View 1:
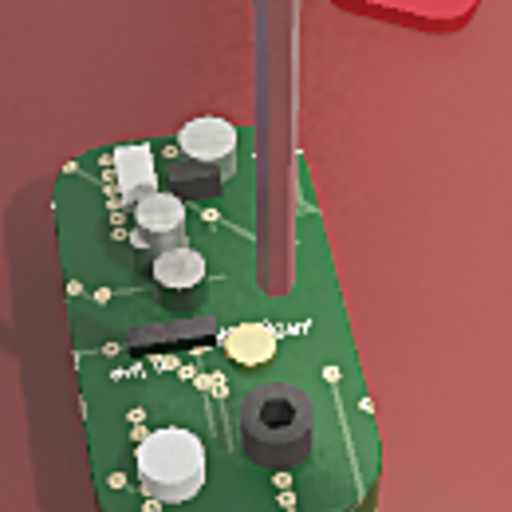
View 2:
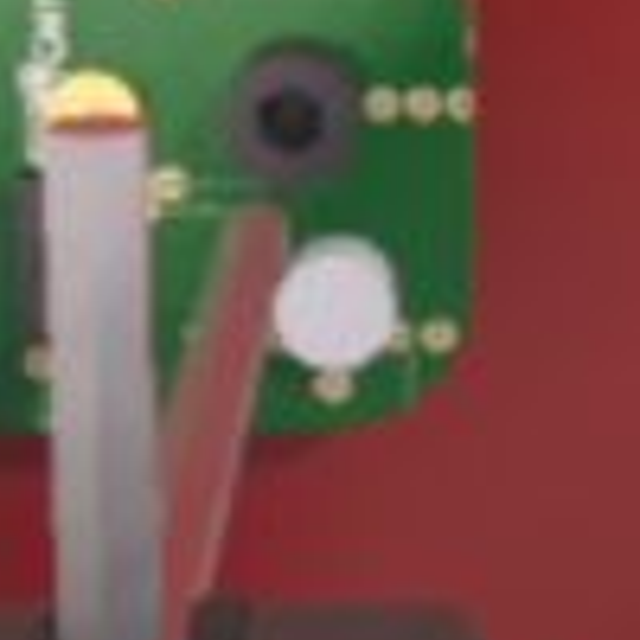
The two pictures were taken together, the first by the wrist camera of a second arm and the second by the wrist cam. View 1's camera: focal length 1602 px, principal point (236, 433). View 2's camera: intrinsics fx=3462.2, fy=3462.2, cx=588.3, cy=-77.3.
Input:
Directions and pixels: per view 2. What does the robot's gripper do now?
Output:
It's lined up and straight, so slide it straight in.
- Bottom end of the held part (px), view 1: (275, 284)
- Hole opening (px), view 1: (277, 412)
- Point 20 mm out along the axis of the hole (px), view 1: (276, 304)
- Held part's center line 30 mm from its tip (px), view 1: (276, 67)
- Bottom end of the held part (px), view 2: (257, 232)
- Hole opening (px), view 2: (289, 122)
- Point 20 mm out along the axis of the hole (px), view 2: (262, 213)
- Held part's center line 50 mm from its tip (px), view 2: (163, 577)
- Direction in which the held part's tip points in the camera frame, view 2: [-0.02, -0.19, 0.98]
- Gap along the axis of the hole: 23.4 mm
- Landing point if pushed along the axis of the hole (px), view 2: (289, 124)
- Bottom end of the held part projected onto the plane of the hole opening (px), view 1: (276, 412)
